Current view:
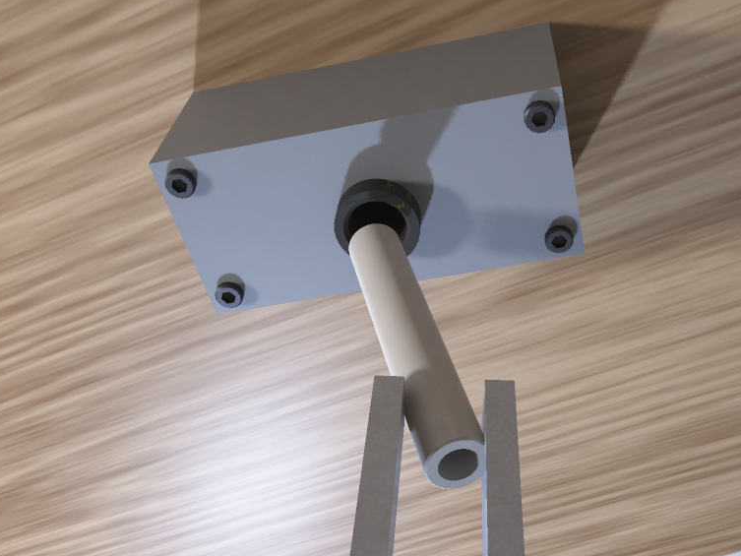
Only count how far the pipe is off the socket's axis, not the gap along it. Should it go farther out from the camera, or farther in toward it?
Farther in toward the camera, 1 mm.

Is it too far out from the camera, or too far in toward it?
Too far out from the camera, 1 mm.

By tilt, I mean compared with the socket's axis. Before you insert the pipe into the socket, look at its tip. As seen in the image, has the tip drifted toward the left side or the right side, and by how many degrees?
The left side, 16 degrees

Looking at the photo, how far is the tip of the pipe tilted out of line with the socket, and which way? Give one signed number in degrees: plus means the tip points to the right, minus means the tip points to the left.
-16°
